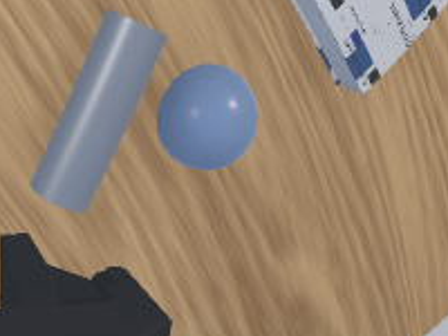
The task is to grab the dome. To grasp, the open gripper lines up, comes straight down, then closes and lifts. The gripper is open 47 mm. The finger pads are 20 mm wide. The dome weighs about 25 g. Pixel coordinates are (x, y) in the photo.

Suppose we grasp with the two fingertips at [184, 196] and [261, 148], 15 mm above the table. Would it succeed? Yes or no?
No
